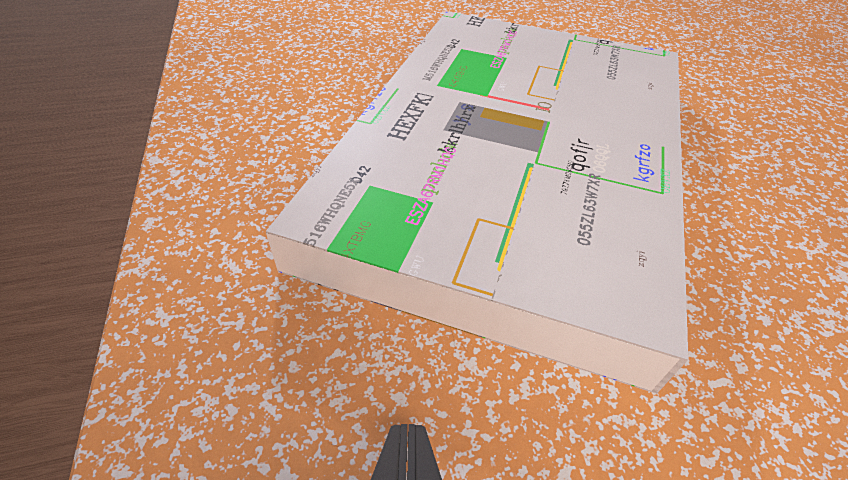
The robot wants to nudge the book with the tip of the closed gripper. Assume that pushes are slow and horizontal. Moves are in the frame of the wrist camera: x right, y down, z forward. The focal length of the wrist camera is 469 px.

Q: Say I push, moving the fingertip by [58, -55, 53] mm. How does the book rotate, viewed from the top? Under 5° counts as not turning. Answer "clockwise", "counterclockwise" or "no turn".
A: counterclockwise
